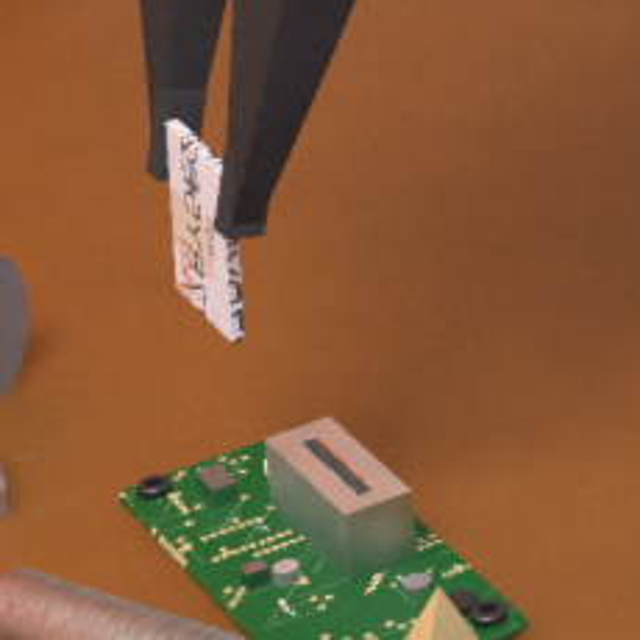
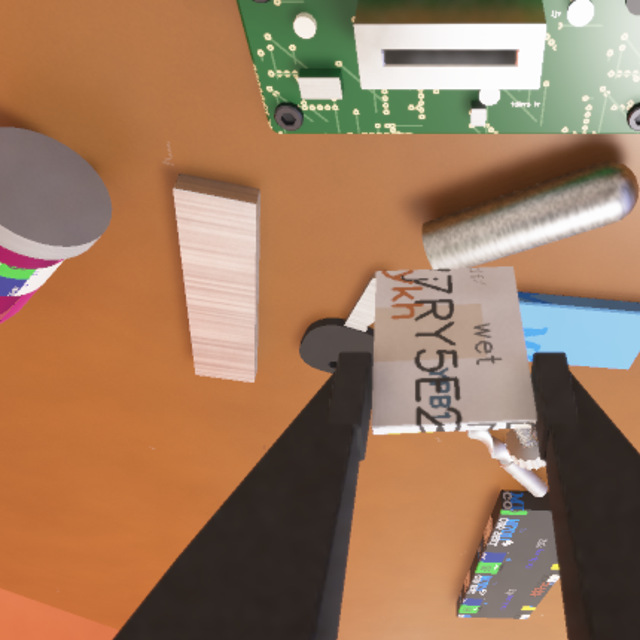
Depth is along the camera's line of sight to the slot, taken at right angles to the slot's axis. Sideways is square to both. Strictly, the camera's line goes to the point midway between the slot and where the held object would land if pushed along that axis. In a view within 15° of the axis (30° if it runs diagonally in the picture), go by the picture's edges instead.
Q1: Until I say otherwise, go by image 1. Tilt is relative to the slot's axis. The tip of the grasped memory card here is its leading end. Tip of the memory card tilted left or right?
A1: Left
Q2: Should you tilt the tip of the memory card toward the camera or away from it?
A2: toward
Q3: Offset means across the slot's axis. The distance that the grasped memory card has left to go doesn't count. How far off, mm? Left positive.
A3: 18.3 mm
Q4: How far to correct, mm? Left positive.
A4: -18.3 mm
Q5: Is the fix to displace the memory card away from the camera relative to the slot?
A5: Yes
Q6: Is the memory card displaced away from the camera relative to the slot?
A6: No
